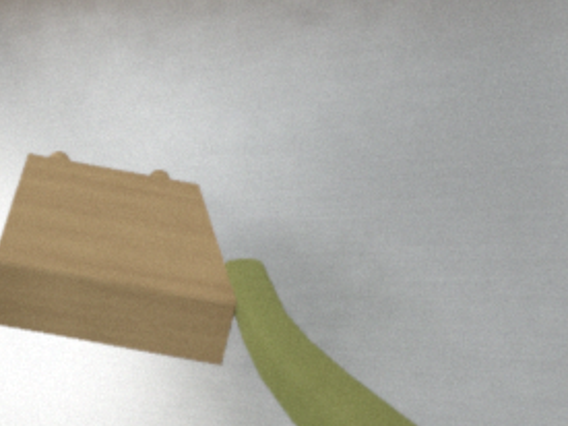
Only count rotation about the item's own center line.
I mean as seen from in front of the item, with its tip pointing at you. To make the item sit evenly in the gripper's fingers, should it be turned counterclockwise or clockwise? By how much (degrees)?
Clockwise, 11°
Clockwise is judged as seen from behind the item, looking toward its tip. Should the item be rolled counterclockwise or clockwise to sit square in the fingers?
Counterclockwise
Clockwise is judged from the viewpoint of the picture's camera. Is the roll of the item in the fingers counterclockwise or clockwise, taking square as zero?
Clockwise
